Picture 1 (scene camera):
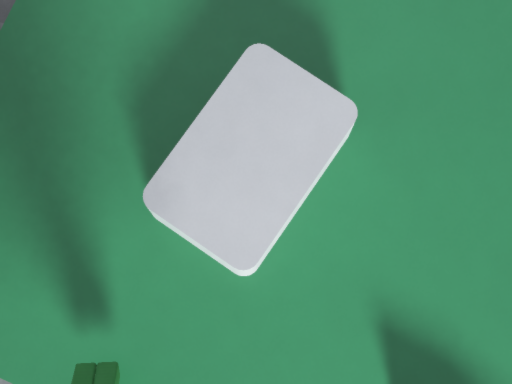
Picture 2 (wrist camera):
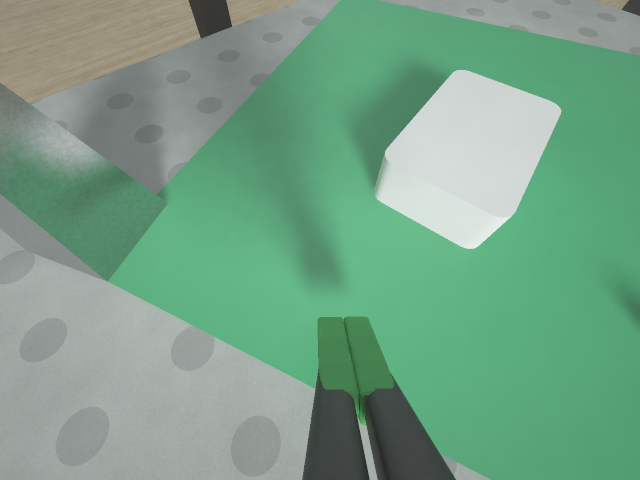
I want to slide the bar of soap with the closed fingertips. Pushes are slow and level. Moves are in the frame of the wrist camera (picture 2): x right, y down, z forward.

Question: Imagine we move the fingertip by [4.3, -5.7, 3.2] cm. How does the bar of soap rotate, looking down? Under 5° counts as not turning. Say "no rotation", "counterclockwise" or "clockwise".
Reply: no rotation

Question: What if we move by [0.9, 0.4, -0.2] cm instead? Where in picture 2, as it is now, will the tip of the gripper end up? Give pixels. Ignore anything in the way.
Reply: [370, 340]

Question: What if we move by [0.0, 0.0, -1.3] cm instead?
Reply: [347, 341]
